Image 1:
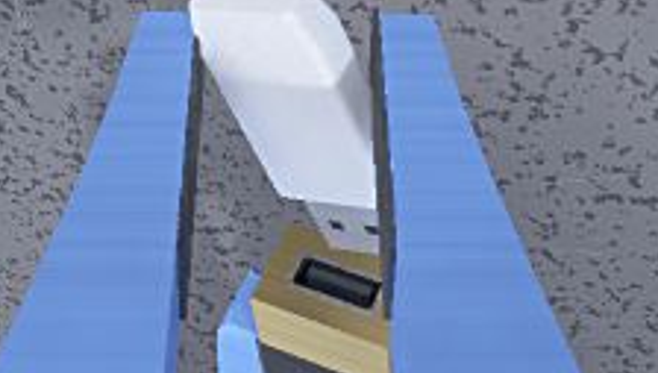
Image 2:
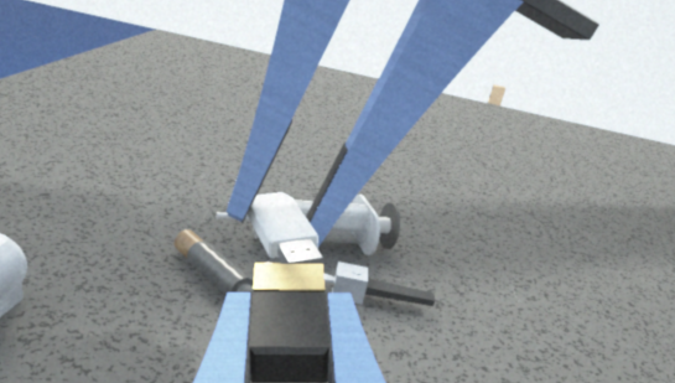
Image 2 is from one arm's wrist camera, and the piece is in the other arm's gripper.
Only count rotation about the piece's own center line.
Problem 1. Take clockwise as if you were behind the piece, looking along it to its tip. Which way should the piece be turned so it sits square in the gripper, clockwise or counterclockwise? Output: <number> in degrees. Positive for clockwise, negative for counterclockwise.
-26
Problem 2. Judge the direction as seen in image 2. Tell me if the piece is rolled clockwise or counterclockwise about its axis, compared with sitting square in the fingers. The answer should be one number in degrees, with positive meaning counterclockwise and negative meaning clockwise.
26
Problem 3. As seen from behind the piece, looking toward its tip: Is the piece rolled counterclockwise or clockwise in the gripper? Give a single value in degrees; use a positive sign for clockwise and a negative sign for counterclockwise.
26
